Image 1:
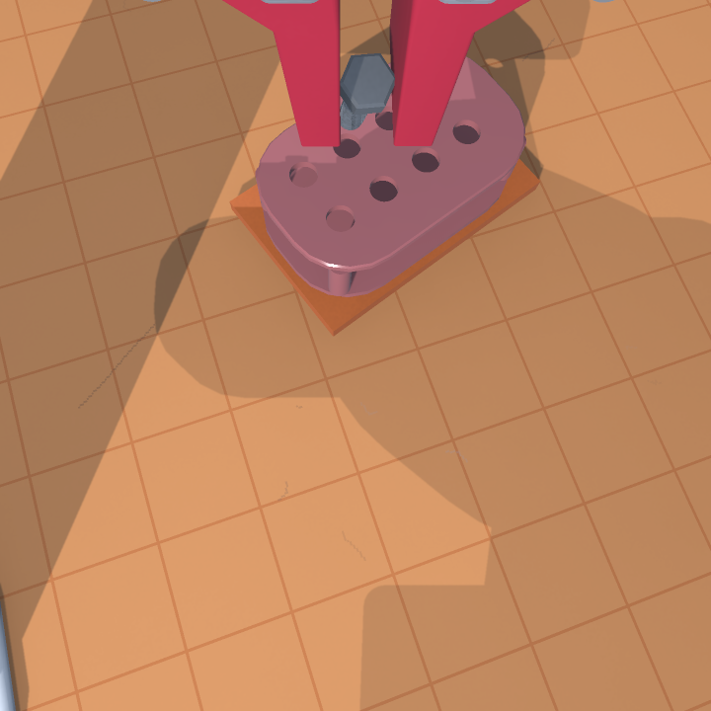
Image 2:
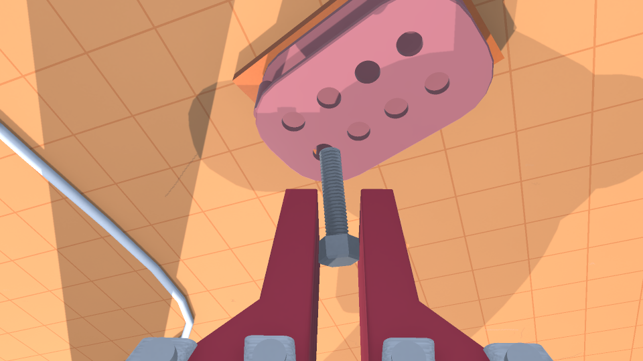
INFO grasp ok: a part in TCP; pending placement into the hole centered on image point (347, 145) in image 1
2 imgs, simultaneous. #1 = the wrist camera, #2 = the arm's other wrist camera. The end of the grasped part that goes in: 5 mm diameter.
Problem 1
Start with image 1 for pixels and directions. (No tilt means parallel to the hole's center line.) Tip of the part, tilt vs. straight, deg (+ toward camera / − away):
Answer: -23°
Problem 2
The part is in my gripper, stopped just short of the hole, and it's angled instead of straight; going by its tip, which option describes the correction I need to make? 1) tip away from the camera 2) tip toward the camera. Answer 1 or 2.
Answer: 2
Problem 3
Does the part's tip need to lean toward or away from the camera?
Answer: It needs to lean toward the camera.
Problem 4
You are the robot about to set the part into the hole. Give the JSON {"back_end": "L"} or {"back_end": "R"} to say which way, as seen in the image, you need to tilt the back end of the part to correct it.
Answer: {"back_end": "L"}
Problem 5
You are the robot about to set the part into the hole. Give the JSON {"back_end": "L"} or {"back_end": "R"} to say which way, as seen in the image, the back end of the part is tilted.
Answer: {"back_end": "R"}
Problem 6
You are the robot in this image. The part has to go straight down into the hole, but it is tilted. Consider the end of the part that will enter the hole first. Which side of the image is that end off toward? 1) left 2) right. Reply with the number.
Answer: 1
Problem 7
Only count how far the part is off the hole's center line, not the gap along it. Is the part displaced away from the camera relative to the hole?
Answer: No
